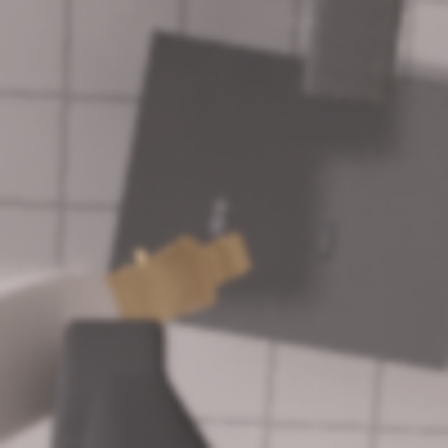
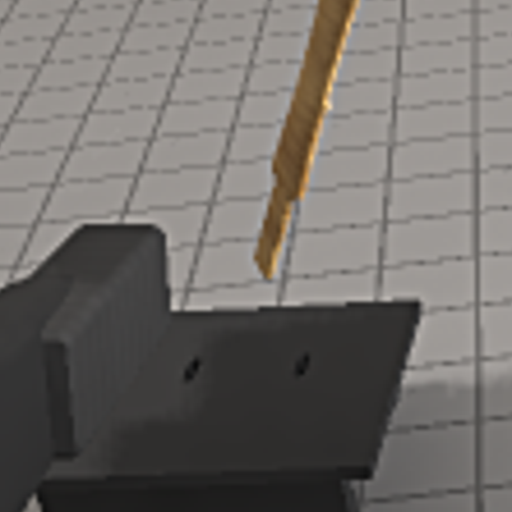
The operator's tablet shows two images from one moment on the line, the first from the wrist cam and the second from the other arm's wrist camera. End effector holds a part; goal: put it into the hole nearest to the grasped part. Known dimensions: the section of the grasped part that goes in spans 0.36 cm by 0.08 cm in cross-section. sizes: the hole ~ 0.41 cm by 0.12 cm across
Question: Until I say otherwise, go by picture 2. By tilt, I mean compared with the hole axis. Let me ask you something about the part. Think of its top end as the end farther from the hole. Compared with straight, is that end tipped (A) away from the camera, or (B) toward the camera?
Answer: B
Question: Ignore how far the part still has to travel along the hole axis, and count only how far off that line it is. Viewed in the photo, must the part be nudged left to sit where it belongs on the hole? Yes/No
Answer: No
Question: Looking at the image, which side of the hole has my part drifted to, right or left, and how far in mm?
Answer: Left, 1.6 mm
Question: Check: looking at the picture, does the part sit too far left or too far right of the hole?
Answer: Too far left
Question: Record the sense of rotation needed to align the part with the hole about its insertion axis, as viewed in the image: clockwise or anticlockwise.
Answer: clockwise
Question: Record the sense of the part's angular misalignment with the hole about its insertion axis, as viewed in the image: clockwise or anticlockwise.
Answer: anticlockwise
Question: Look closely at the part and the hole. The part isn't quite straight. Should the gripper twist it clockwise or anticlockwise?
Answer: clockwise
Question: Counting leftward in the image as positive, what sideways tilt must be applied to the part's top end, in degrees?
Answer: 23°
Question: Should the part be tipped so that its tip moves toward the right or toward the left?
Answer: Its tip should move toward the right.
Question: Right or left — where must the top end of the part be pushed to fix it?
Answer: It must be pushed to the left.
